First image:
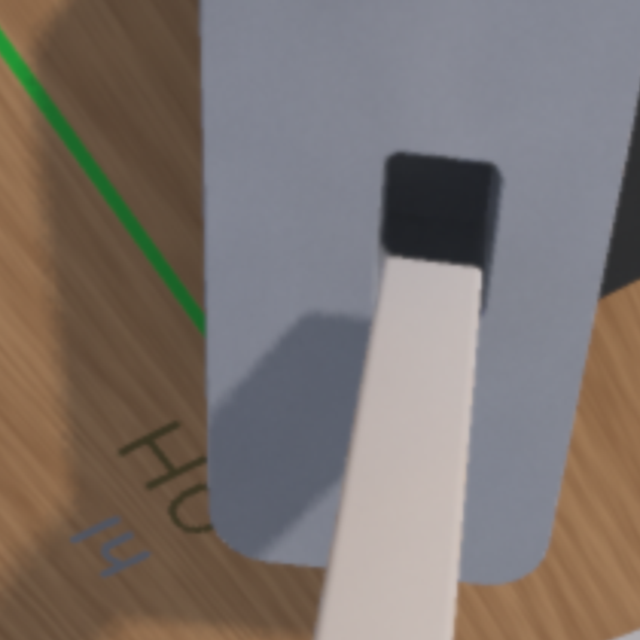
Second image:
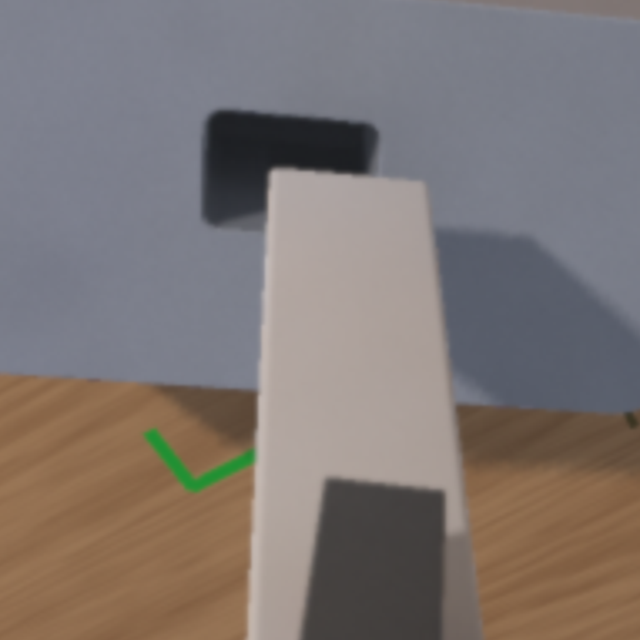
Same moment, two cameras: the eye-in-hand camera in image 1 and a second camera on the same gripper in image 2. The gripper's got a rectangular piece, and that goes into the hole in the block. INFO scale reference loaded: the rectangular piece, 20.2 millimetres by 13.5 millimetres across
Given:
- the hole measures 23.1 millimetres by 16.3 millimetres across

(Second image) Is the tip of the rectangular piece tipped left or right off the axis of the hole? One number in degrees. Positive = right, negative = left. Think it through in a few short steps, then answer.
Tip at (346, 220)
50 mm back along its center line: (353, 435)
If it were straight, that would be at (361, 426)
The difference has a component of 8.1 px left
At about 9.44 px/mm, that's 8.1 / 9.44 = 0.9 mm
Its tail end leans asin(0.9 / 50) = 1° that way, so its tip points right
Final answer: 1
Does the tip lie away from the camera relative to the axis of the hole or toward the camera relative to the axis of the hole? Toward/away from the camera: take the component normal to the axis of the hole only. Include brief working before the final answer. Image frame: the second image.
The second image: tip at (346, 220), hole at (291, 178)
The first image: tip at (426, 327), hole at (435, 240)
Let g be the gap along the axis, d the offset away from the second image's camera, and s the offset to the right in the second image
s ≈ 7.0 mm
In the second image it looks 5.1 mm out along the axis: 0.39 g + 0.92 d - 0.04 s = 5.1
In the first image it looks -0.2 mm across the axis (right is positive): -1.0 d + 0.09 s = -0.2
Solving: g = 11.8 mm, d = 0.8 mm
Final answer: away
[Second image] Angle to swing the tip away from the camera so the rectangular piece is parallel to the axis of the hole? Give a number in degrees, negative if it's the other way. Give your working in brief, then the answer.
If it were straight, the rectangular piece would be seen about 25° from end-on
It's seen about 26° from end-on
Its tail end leans 26 - 25 = 1° away from the camera, so its tip points toward the camera
Final answer: 1
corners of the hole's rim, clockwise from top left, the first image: (384, 152), (503, 166), (481, 322), (372, 309)
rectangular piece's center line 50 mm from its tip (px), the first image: (398, 538)
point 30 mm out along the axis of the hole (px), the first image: (426, 349)
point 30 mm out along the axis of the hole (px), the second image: (292, 281)
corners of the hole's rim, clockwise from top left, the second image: (205, 110), (382, 125), (371, 242), (203, 228)
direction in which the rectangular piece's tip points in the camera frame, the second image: [-0.06, -0.68, 0.73]
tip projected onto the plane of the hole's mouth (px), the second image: (343, 183)
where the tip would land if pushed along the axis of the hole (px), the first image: (429, 287)
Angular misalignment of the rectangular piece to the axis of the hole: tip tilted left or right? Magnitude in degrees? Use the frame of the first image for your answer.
right, 1 deg
